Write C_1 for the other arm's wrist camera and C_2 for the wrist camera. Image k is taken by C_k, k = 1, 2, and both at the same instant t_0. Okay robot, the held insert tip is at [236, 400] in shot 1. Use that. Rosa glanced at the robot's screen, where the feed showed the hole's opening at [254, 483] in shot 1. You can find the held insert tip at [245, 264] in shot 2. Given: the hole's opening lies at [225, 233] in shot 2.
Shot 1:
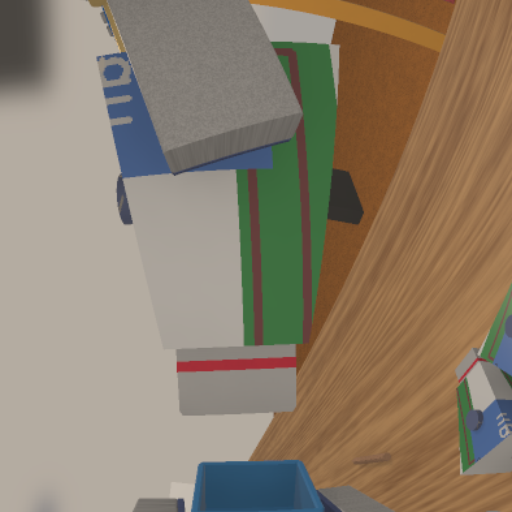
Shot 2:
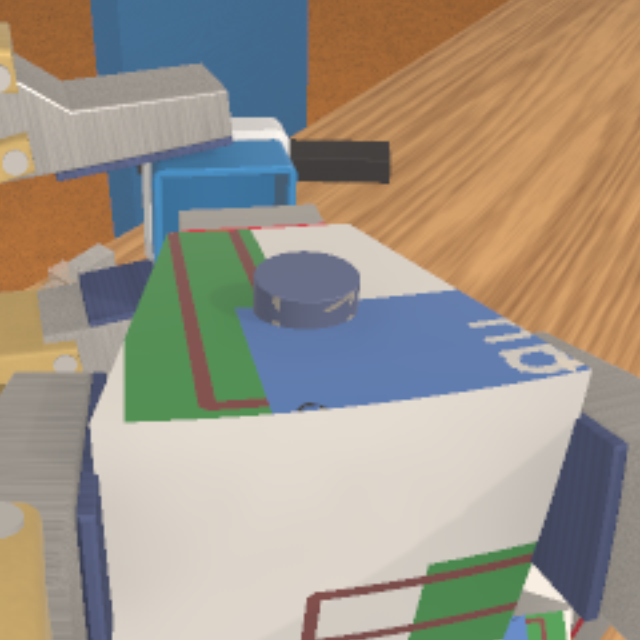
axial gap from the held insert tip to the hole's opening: 18.8 mm
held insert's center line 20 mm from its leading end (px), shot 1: [232, 302]
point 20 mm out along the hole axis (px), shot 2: [239, 290]
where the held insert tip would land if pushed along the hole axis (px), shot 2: [230, 213]
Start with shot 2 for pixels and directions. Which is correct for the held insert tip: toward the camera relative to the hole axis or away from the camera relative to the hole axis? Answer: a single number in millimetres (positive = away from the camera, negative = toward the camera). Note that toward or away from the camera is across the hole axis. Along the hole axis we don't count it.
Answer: -3.7
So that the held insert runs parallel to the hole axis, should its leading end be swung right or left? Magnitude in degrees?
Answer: 0°
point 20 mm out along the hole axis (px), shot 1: [256, 395]
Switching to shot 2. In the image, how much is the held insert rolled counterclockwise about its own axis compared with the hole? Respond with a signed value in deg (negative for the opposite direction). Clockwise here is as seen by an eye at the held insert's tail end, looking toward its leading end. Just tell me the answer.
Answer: 0
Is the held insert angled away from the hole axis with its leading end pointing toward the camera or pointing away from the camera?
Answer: away
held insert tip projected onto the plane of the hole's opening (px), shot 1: [235, 482]
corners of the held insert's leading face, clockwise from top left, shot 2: [181, 210], [309, 204], [303, 313], [183, 320]
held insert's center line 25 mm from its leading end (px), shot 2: [271, 350]
